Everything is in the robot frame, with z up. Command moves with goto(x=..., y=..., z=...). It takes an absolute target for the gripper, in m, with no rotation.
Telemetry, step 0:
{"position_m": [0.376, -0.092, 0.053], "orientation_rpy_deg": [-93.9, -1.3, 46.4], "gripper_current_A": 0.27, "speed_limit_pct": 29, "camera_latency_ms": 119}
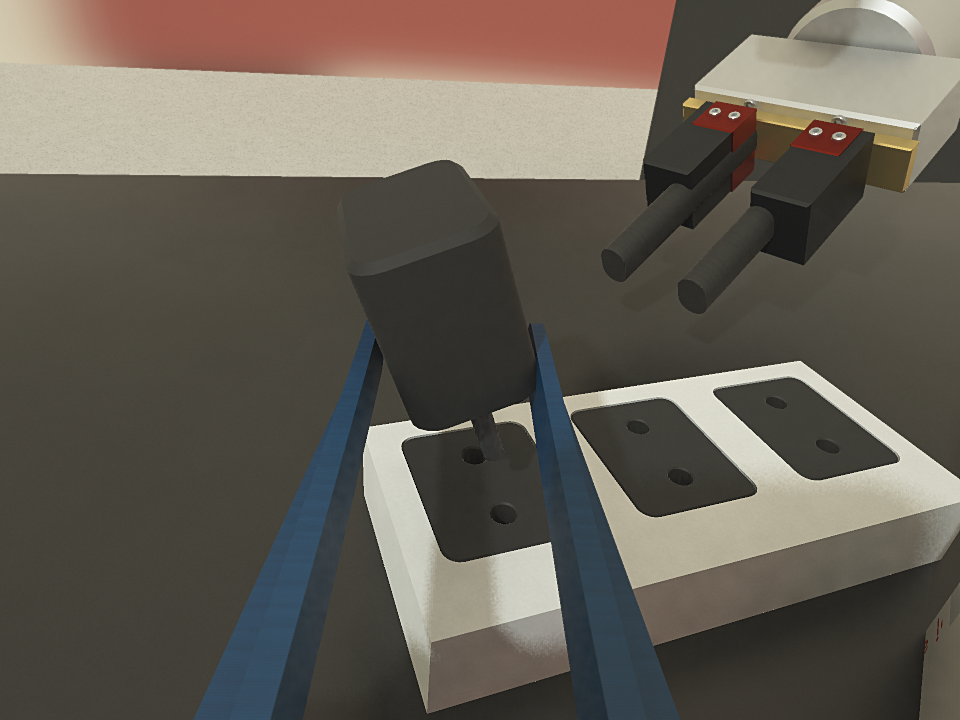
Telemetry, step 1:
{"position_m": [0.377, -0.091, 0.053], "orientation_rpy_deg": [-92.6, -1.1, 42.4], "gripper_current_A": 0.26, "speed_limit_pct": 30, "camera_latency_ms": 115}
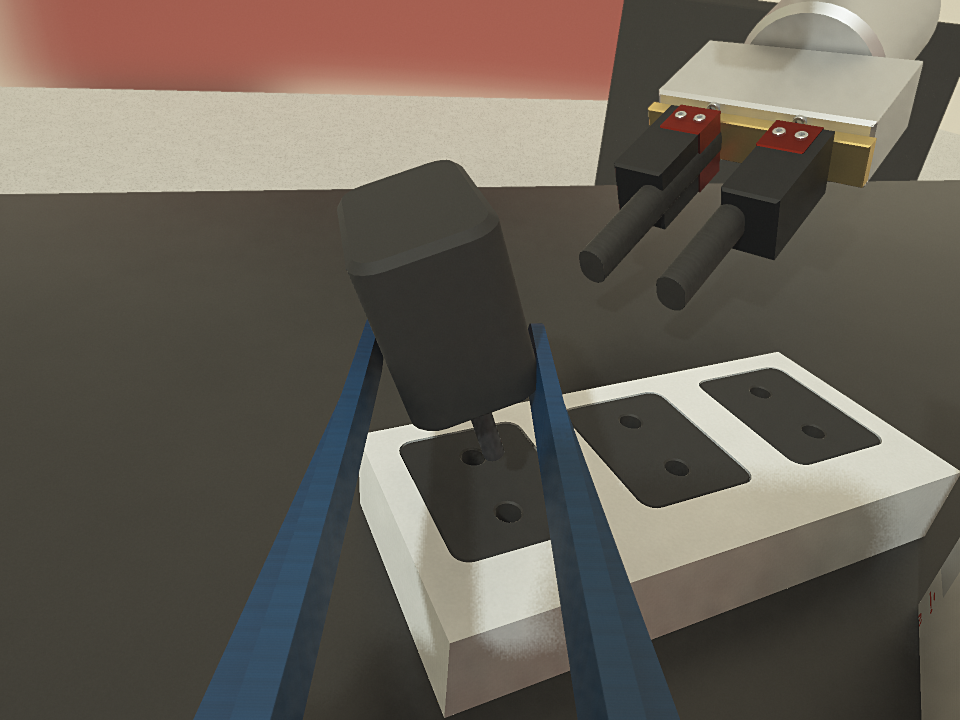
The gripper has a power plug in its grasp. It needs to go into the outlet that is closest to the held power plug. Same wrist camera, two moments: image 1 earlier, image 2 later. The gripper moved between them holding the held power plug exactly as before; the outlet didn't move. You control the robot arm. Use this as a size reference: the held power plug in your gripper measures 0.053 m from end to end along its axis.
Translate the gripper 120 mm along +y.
goto(x=0.377, y=0.029, z=0.053)

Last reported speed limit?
30%

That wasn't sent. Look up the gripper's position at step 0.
[0.376, -0.092, 0.053]

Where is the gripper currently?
[0.377, -0.091, 0.053]
